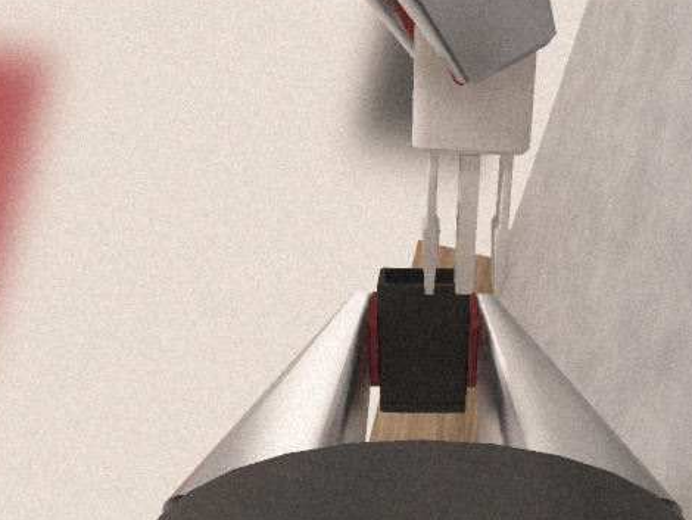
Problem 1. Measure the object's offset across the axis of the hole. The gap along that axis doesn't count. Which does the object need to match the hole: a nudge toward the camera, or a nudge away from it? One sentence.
It needs a nudge away from the camera.
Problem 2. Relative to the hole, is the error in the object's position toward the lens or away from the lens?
Toward the lens
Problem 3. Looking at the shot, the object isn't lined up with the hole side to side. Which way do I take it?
Left
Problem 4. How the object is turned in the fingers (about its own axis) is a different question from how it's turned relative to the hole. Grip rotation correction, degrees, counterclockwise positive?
+15°
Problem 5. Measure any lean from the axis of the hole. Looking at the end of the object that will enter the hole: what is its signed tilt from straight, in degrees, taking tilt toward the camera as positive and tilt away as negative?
-5°
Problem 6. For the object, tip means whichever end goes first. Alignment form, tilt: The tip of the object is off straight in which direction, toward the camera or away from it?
The tip is off straight by 5° away from the camera.
